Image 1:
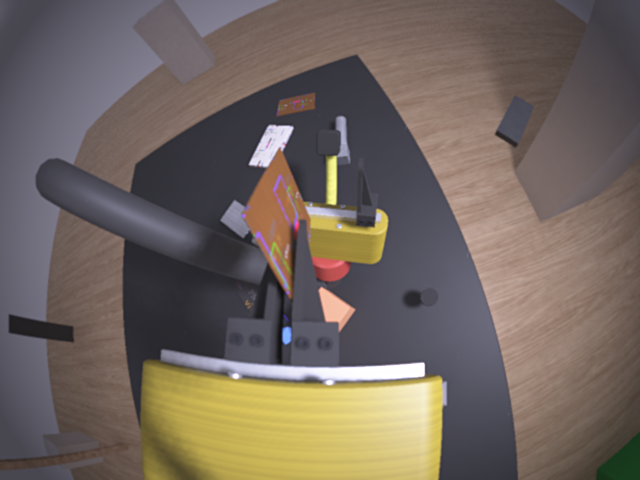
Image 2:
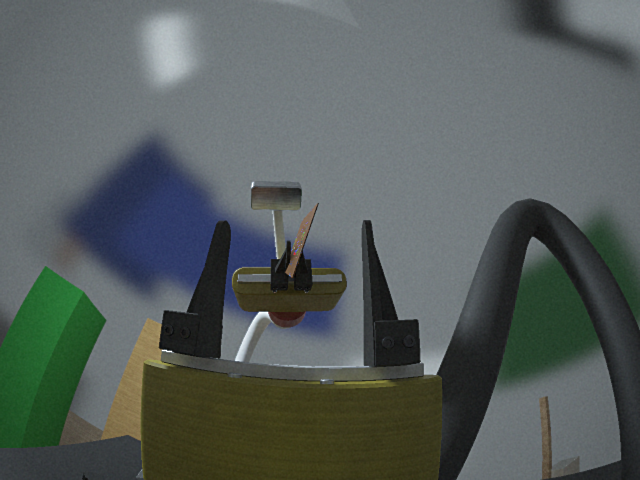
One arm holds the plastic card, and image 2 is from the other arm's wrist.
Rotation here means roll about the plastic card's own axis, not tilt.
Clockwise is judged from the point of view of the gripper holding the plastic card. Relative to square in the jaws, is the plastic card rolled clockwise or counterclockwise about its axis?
counterclockwise
